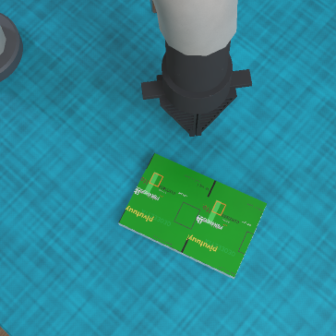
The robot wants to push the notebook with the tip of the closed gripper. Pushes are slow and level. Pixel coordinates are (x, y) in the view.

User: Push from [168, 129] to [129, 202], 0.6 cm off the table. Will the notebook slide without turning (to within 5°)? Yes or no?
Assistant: No

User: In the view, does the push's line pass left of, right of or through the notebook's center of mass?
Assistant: Left of it

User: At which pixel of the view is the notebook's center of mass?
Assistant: [193, 214]
